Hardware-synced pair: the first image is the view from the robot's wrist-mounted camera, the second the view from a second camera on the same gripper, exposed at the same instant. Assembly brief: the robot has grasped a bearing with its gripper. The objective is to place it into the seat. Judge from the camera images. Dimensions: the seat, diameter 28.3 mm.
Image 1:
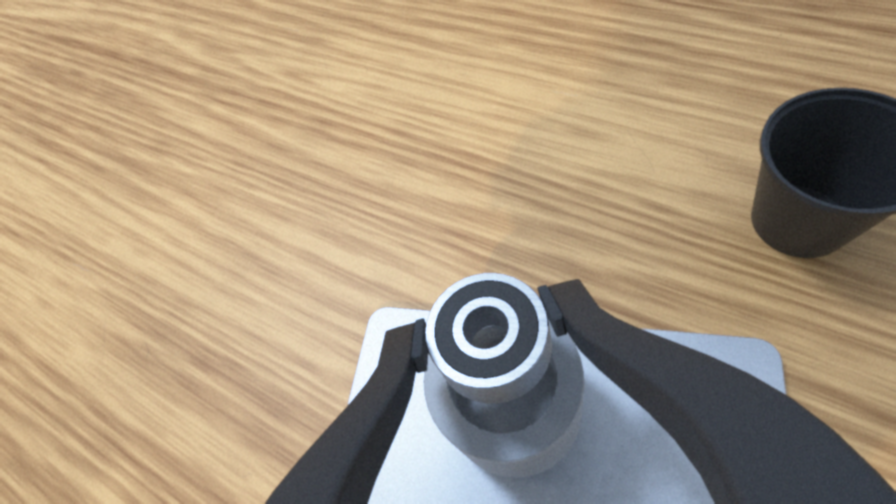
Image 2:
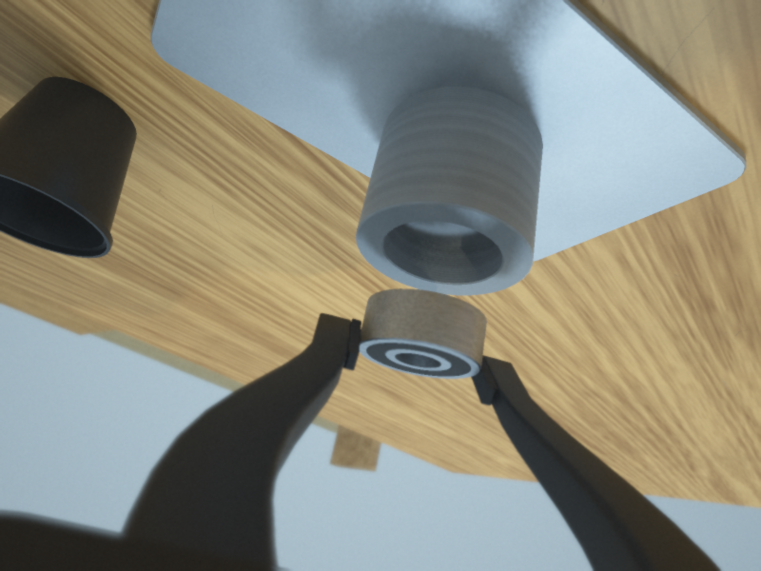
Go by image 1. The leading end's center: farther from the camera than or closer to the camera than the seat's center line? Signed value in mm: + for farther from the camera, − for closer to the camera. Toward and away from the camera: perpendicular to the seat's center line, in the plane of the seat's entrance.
+3
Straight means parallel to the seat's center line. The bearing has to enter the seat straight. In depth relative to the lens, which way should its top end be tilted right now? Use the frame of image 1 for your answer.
Toward the lens
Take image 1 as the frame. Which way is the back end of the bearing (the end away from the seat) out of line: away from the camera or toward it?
Away from the camera
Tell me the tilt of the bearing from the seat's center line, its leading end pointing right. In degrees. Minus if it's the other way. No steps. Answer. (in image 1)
+1
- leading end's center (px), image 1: [493, 345]
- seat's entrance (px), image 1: [501, 376]
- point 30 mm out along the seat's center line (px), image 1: [485, 335]
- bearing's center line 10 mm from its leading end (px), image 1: [486, 329]
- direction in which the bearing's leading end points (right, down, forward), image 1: [0.22, 0.52, 0.83]
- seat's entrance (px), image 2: [441, 255]
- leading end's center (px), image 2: [426, 313]
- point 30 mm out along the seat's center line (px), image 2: [420, 377]
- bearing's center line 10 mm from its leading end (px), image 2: [418, 355]
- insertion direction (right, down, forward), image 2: [0.20, -0.88, 0.43]
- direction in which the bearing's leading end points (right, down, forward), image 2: [0.19, -0.90, 0.38]
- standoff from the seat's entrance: 14 mm
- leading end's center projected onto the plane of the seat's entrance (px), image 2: [435, 261]
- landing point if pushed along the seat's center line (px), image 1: [499, 363]
